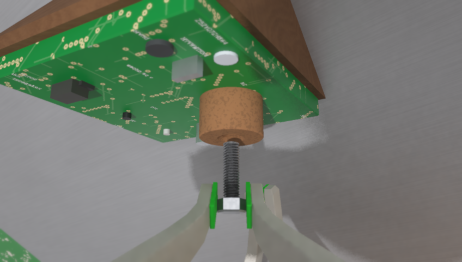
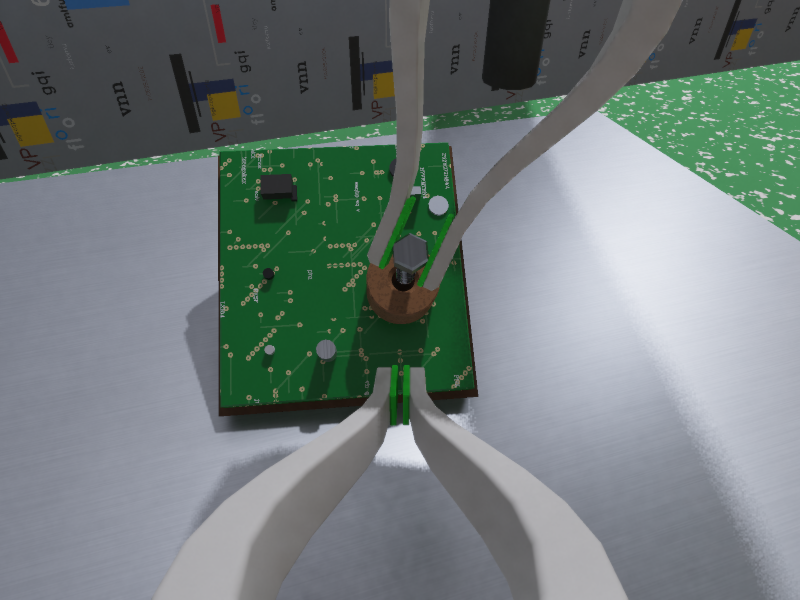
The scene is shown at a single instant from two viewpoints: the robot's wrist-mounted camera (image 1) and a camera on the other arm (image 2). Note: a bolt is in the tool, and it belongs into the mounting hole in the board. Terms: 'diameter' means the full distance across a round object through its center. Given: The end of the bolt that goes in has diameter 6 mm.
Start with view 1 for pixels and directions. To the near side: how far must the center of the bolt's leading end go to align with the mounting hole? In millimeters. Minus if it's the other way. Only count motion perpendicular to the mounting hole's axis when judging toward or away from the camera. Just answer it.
-0.6
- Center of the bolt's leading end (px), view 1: x=231, y=143
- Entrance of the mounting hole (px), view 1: x=231, y=138
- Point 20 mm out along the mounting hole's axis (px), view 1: x=231, y=193
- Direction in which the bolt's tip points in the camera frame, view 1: [0.00, -0.96, 0.29]
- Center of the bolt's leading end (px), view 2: x=404, y=275
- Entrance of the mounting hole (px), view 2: x=403, y=279
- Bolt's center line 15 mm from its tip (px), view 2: x=408, y=261
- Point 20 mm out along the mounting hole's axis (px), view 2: x=408, y=260
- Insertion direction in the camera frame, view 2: [-0.06, 0.22, 0.97]
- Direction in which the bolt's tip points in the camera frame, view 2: [-0.06, 0.22, 0.97]
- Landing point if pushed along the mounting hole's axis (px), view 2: x=404, y=277
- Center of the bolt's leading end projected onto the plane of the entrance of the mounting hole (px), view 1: x=231, y=137
